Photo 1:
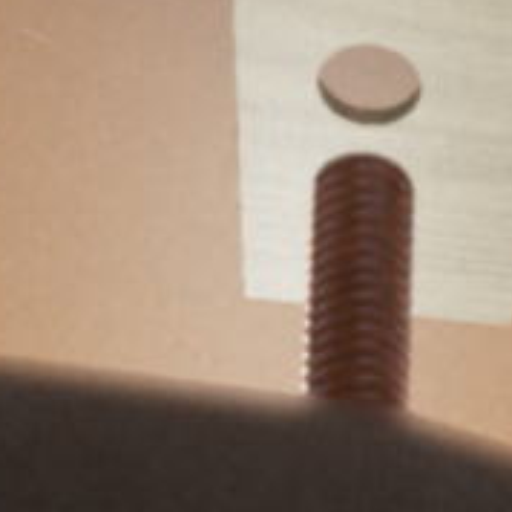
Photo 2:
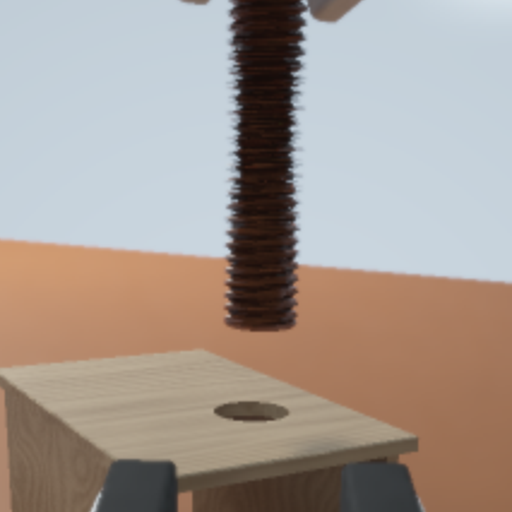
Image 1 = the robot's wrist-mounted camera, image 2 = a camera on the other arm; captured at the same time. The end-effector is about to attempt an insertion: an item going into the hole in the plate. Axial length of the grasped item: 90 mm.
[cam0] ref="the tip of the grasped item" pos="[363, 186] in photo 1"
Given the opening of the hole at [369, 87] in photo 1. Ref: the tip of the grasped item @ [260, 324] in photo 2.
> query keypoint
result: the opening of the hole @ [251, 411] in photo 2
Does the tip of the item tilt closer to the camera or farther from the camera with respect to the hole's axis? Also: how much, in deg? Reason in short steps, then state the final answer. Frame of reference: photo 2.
If it were straight, the item would be seen about 80° from end-on
It's seen about 79° from end-on
Its tail end leans 80 - 79 = 1° closer to the camera, so its tip points farther from the camera
Answer: 1° farther
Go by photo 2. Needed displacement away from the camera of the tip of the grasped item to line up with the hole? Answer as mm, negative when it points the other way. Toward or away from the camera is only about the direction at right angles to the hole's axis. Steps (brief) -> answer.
Photo 2: tip at [260, 324], hole at [251, 411]
Photo 1: tip at [363, 186], hole at [369, 87]
Let g be the gap along the axis, d the offset away from photo 2's camera, and s the offset to the right in photo 2
s ≈ 1.4 mm
In photo 2 it looks 18.3 mm out along the axis: 0.96 g + 0.27 d = 18.3
In photo 1 it looks -0.1 mm across the axis (right is positive): -0.57 d - 0.82 s = -0.1
Solving: g = 19.6 mm, d = -1.8 mm
Answer: 1.8
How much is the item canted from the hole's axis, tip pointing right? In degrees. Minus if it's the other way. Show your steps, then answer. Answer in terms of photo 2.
Tip at [260, 324]
50 mm back along its center line: [266, 70]
If it were straight, that would be at [266, 71]
The difference has a component of 0.2 px left
At about 5.13 px/mm, that's 0.2 / 5.13 = 0.0 mm
Its tail end leans asin(0.0 / 50) = 0° that way
Answer: 0
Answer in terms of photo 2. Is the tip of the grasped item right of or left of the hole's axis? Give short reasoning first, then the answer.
Tip at [260, 324], hole at [251, 411]
Gap along the axis ≈ 19.5 mm
Pushed straight in, it lands at [258, 413]
Its miss has a component of 6.4 px right
Scale that way ≈ 4.57 px/mm
Offset = 6.4 / 4.57 = 1.4 mm
Answer: right
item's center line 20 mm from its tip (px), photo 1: [359, 304]
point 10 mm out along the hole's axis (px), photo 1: [366, 142]
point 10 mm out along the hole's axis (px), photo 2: [252, 366]
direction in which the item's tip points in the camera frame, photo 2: [-0.02, 0.95, 0.32]
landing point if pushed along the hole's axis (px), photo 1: [369, 75]
